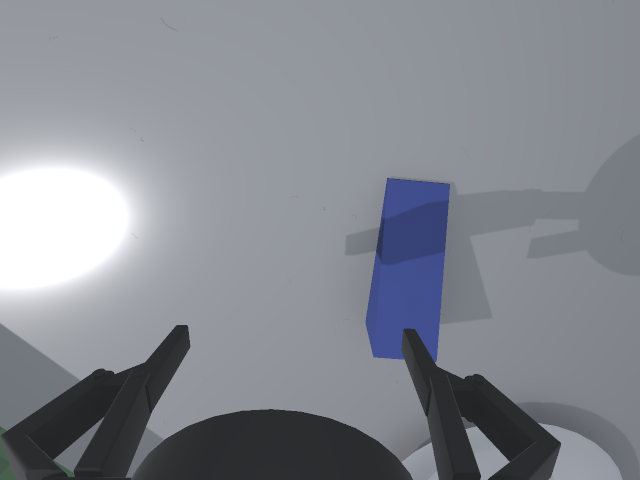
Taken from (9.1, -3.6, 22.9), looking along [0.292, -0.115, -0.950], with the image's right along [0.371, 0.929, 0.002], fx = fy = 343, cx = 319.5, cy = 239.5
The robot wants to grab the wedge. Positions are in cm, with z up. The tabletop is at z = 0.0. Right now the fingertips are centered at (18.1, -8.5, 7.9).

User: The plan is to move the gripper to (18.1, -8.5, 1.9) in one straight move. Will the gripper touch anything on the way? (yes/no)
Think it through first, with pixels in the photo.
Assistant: Path of the gripper's tip: (296, 338) to (301, 285)
Height above the table: 7.9 cm to 1.9 cm
After 4.9 cm, a finger hits the wedge at (384, 304).
Answer: yes
